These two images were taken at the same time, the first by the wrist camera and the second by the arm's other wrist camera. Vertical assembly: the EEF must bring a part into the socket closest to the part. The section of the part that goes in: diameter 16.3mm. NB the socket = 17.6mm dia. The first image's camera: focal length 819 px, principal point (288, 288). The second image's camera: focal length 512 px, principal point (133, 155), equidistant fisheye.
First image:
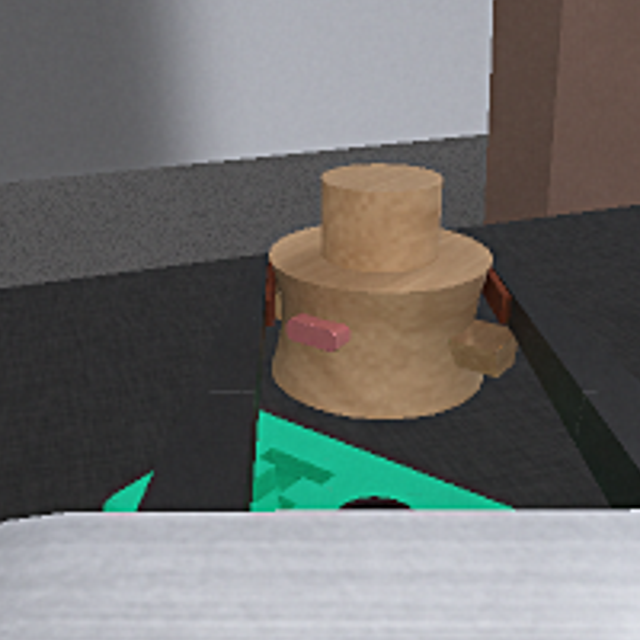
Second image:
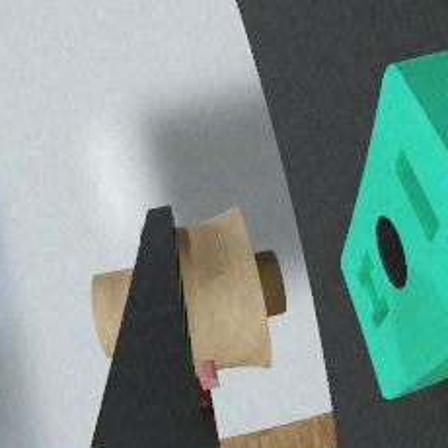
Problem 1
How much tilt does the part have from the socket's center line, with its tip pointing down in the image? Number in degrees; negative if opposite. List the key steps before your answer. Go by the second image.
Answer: Tip at (279, 281)
30 mm back along its center line: (159, 306)
If it were straight, that would be at (160, 309)
The difference has a component of 3.4 px up in the image
At about 4.0 px/mm, that's 3.4 / 4.0 = 0.8 mm
Its back end leans asin(0.8 / 30) = 2° that way, so its tip points down in the image
Answer: 2
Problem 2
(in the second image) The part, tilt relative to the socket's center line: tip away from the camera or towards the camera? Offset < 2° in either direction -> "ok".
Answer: ok
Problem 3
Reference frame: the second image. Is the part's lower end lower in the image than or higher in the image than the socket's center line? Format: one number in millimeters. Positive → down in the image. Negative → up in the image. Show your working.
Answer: Tip at (279, 281), socket at (390, 252)
Gap along the axis ≈ 29.3 mm
Pushed straight in, it lands at (387, 249)
Its miss has a component of 4.4 px up in the image
Scale that way ≈ 3.95 px/mm
Offset = 4.4 / 3.95 = 1.1 mm
Answer: -1.1
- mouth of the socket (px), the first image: (376, 523)
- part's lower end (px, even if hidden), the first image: (375, 395)
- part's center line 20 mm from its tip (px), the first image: (377, 302)
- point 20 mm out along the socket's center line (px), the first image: (375, 441)
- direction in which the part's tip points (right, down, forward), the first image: [0.01, 0.93, 0.36]
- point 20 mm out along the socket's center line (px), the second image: (316, 275)
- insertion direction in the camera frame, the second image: [0.96, -0.25, -0.10]
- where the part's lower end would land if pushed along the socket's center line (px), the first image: (375, 517)
